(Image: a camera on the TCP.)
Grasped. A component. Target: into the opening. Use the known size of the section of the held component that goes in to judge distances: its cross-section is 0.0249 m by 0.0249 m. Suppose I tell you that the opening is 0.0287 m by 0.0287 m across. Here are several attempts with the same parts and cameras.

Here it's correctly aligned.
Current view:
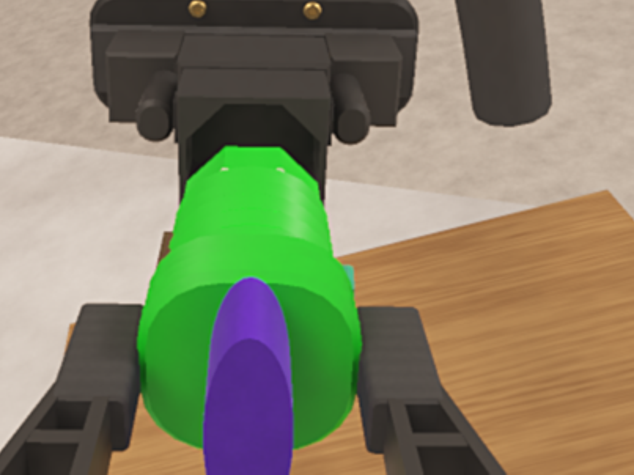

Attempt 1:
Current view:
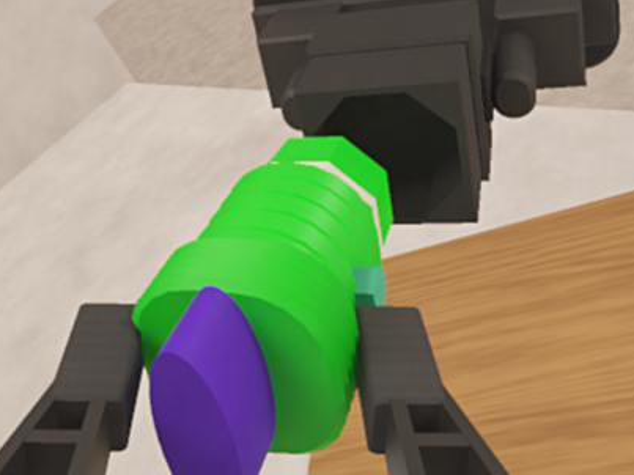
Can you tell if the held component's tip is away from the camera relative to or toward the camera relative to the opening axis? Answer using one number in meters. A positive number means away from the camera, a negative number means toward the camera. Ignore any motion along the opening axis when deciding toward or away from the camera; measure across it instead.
0.0048
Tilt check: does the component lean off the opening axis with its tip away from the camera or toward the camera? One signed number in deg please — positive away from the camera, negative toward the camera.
0
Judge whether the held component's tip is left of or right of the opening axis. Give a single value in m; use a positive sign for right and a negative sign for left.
-0.0088
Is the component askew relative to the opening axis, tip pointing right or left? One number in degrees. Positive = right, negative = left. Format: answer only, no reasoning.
4
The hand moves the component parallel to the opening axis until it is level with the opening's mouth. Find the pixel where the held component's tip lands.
(337, 163)

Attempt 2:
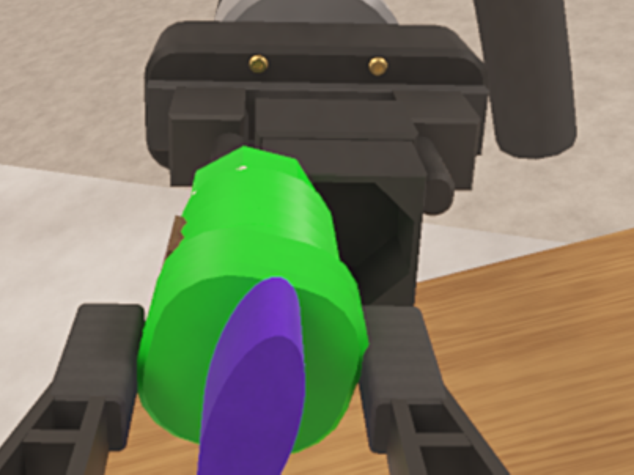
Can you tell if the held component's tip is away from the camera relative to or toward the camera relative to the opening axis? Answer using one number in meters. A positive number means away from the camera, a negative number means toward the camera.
-0.0112
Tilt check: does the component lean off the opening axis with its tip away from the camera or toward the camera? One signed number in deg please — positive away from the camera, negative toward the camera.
0
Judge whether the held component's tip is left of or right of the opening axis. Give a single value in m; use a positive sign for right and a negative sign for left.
-0.0168
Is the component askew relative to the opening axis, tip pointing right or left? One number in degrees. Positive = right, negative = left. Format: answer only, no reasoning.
0
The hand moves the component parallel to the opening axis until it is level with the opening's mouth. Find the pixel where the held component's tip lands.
(252, 204)

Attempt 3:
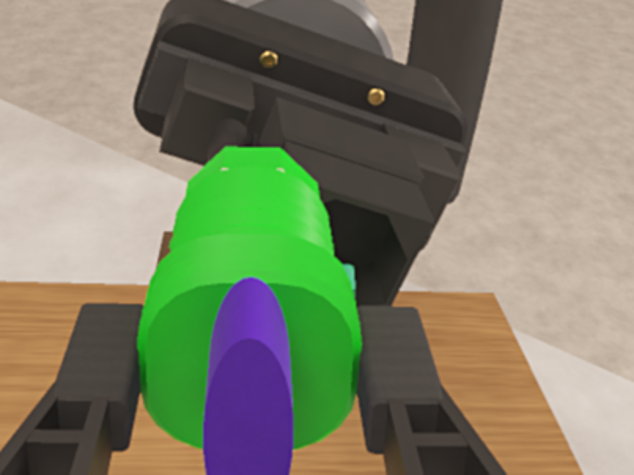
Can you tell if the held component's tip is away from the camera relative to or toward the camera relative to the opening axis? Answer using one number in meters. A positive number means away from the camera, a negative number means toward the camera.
-0.0203
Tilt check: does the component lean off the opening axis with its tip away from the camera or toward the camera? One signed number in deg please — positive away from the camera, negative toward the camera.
1
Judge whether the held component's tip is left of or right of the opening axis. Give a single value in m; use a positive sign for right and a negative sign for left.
-0.0149
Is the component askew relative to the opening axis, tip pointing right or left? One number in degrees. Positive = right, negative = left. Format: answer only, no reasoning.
2
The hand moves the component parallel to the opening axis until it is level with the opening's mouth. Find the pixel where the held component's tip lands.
(251, 189)

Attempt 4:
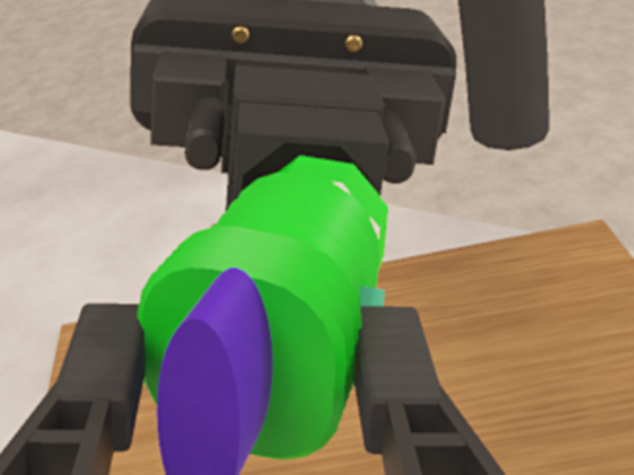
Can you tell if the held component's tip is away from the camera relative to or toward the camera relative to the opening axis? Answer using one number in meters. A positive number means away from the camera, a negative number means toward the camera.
-0.0062
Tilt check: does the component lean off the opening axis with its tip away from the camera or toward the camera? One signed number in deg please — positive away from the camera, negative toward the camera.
6
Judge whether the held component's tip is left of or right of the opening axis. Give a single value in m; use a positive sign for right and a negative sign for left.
0.0034
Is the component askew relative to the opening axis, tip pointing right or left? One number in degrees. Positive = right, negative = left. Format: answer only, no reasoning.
19
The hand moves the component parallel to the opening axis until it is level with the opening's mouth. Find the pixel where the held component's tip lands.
(318, 176)

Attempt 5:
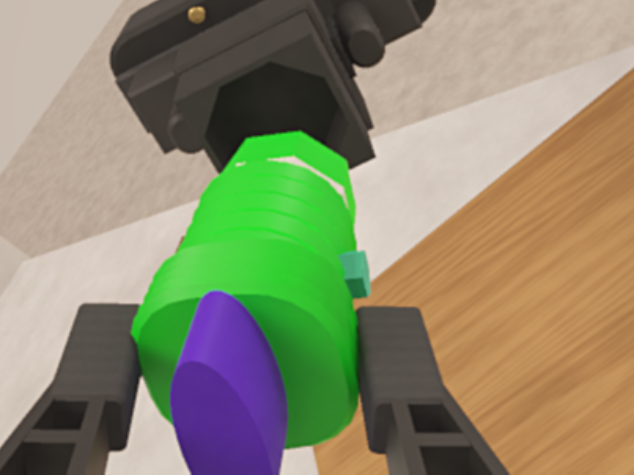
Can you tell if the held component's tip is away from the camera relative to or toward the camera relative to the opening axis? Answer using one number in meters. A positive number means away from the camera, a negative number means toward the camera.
0.0045
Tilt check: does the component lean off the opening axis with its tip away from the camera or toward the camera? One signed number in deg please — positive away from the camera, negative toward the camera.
-5
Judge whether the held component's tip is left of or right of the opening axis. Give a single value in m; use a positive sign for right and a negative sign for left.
0.0017
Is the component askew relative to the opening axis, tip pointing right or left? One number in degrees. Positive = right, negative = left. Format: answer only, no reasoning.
10
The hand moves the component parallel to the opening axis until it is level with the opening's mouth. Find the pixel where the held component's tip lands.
(285, 148)

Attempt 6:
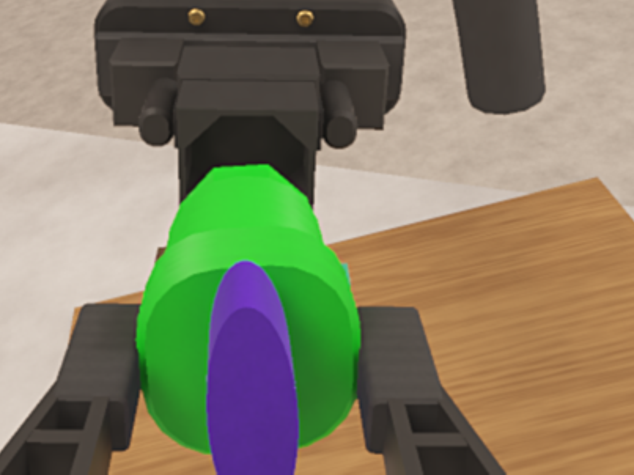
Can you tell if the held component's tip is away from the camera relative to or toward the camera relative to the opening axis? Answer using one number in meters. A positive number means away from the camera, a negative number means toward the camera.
-0.0035
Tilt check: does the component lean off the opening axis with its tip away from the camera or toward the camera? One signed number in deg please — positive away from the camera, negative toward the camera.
9
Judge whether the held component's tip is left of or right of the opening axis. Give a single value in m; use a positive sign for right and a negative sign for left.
-0.0002
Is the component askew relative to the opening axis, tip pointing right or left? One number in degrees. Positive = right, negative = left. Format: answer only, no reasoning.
-2
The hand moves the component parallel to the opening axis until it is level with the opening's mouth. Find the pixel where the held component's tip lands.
(246, 158)

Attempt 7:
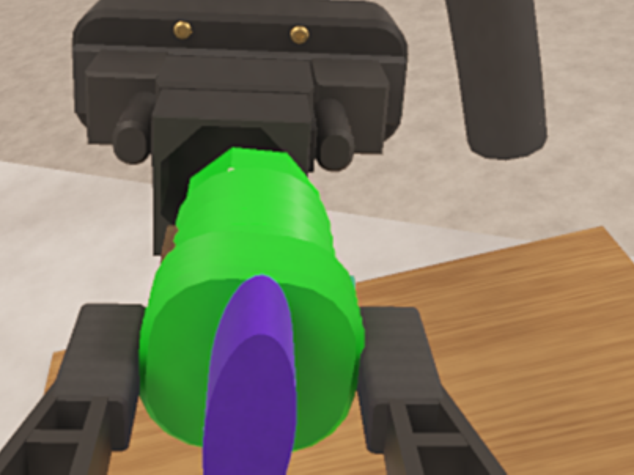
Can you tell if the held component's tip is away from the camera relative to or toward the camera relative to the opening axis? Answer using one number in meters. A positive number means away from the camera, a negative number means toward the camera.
-0.0015
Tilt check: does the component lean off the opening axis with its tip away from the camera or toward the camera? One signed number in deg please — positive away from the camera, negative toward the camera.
-1
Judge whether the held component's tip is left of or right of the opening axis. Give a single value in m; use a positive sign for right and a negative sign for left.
0.0048
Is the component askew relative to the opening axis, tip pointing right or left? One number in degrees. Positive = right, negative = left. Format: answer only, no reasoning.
0
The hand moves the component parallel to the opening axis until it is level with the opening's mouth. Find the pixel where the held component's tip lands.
(253, 186)
